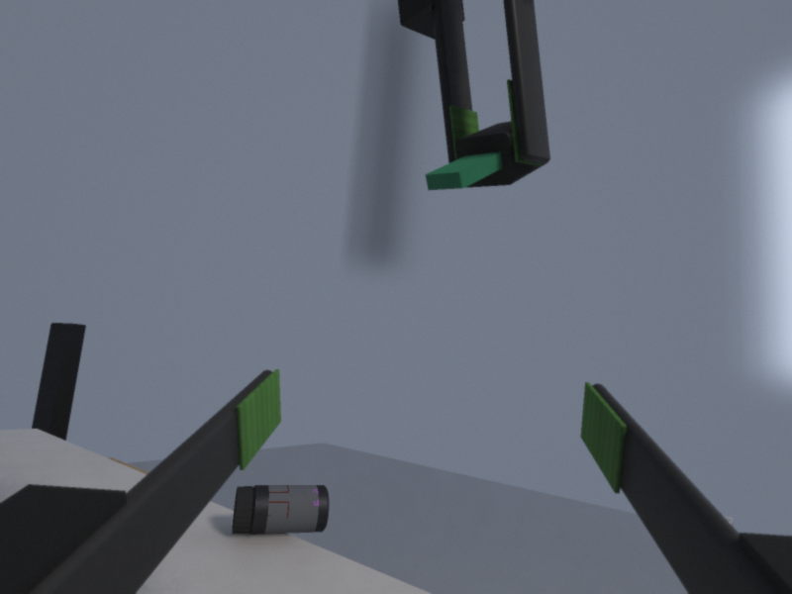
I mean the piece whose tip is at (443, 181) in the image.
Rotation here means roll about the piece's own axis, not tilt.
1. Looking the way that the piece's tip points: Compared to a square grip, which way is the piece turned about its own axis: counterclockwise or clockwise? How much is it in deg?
10° counterclockwise
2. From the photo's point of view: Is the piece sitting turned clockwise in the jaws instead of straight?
Yes
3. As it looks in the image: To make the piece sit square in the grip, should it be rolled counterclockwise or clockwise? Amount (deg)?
10° counterclockwise
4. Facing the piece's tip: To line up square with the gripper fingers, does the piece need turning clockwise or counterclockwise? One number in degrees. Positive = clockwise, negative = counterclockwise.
-10
